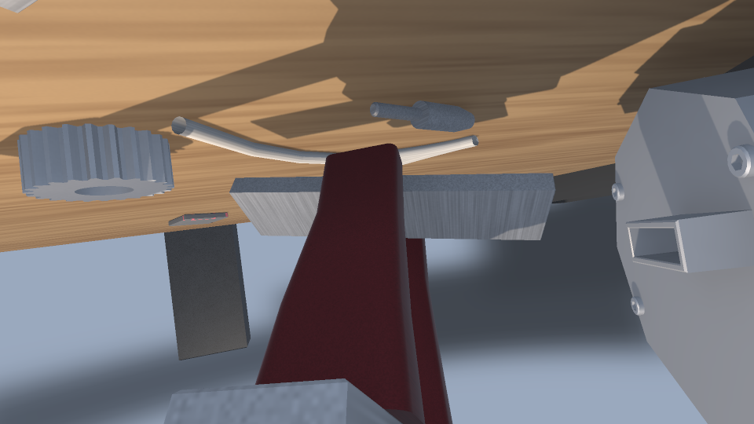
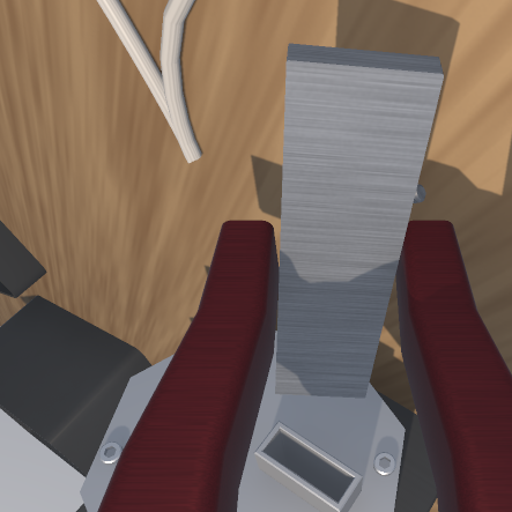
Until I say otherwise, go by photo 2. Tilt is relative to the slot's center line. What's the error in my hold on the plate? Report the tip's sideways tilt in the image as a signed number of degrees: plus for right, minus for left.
-6°
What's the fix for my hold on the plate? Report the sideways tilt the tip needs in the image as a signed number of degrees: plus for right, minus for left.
6°
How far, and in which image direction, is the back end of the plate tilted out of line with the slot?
6° to the right
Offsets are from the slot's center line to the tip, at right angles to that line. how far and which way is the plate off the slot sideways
4.9 mm right
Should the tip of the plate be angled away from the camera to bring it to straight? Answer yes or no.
yes
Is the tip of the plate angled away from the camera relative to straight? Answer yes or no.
no
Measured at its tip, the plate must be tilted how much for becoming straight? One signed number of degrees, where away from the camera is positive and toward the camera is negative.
+7°
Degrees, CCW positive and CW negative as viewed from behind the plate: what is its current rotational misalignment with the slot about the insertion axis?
34°
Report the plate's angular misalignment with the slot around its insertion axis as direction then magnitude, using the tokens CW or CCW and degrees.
CCW 34
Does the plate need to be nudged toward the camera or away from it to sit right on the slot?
Toward it
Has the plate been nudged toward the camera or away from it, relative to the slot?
Away from it
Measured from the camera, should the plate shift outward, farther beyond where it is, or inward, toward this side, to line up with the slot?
Inward
